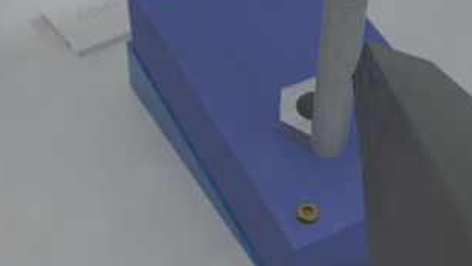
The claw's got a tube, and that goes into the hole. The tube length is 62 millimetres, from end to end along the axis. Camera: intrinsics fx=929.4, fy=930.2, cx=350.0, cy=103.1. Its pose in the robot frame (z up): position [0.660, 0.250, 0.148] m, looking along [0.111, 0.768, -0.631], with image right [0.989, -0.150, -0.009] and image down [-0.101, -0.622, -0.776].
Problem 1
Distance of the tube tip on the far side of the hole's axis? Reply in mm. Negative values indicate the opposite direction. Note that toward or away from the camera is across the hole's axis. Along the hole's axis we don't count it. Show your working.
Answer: Tip at (328, 142), hole at (315, 106)
Gap along the axis ≈ 5.8 mm
Pushed straight in, it lands at (325, 162)
Its miss has a component of 54.9 px toward the camera
Scale that way ≈ 4.21 px/mm
Offset = 54.9 / 4.21 = 13.0 mm
=> -13.0

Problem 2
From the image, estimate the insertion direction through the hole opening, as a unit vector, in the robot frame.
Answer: [-0.08, 0.19, -0.98]

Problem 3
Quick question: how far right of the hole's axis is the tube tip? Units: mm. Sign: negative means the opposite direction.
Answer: 3.1
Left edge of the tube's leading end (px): (309, 140)
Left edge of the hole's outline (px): (295, 103)
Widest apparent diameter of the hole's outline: 39 px
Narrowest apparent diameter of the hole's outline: 29 px
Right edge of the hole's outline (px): (334, 108)
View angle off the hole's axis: 41°
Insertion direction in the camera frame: [-0.10, 0.65, 0.75]
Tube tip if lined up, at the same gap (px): (317, 85)
